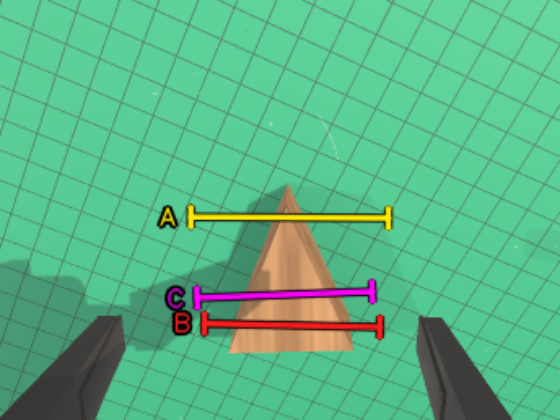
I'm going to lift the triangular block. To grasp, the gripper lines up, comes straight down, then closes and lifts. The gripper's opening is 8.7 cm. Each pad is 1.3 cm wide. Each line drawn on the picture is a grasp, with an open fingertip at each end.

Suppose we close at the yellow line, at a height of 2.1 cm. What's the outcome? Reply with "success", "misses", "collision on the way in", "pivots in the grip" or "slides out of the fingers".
success
